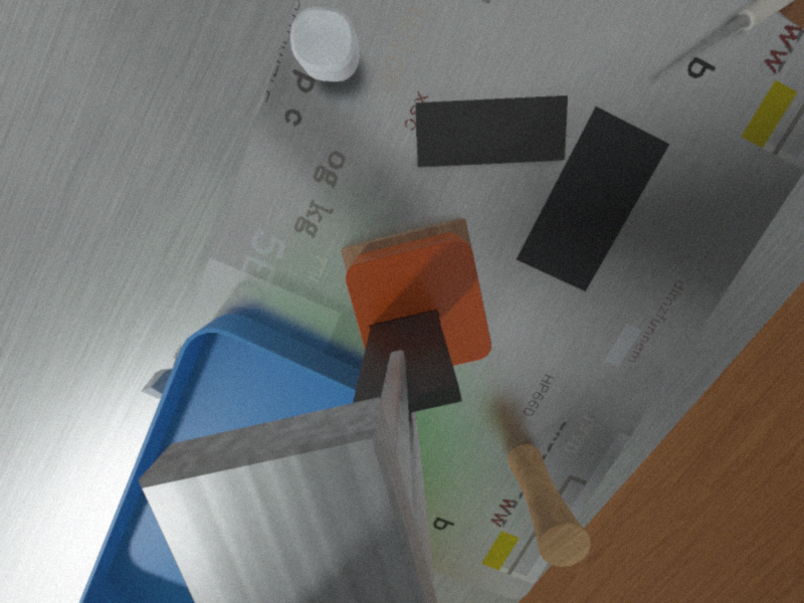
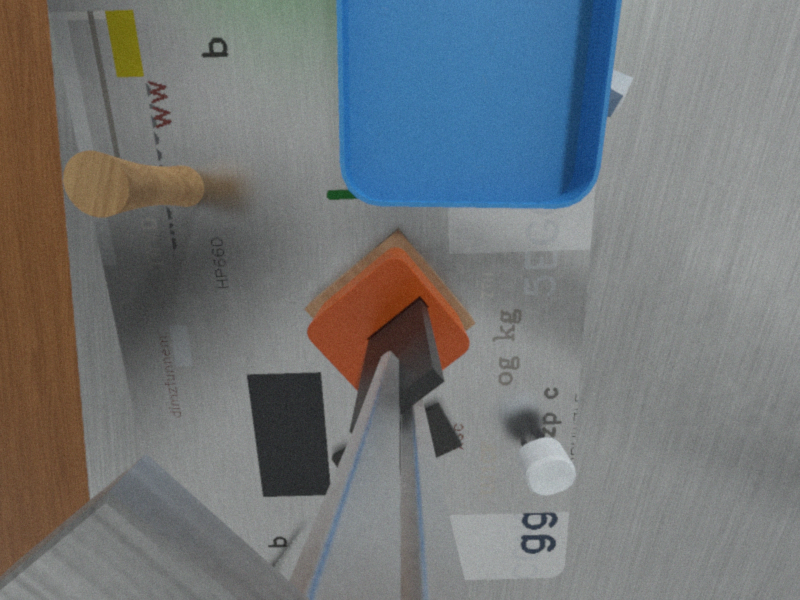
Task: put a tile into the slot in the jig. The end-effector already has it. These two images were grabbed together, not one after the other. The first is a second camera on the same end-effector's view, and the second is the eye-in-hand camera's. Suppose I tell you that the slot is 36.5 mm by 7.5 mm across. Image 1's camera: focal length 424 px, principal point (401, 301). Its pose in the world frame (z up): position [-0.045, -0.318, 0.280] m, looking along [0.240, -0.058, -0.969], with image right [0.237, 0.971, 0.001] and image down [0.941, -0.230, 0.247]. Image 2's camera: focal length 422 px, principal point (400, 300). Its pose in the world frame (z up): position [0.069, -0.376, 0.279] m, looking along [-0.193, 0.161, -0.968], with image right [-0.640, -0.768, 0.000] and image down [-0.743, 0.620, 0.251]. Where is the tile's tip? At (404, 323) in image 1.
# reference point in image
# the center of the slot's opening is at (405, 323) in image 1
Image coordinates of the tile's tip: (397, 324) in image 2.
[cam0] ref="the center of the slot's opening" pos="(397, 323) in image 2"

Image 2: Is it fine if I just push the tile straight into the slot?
Yes. It's lined up and straight, so guide it straight in.

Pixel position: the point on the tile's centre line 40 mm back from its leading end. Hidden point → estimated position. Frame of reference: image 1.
(405, 352)

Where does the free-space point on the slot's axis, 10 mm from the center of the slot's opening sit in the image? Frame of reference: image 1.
(405, 329)

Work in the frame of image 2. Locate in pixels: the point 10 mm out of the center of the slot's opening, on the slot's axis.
(397, 329)

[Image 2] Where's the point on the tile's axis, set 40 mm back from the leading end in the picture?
(397, 353)

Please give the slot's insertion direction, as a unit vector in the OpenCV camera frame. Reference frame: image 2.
[0.00, -0.25, 0.97]

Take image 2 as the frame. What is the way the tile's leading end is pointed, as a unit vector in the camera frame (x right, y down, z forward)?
[0.00, -0.25, 0.97]

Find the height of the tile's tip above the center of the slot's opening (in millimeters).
1.2 mm

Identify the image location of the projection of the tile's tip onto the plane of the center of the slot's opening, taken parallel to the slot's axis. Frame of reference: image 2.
(397, 323)

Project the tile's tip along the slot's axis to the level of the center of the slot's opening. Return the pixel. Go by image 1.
(404, 323)
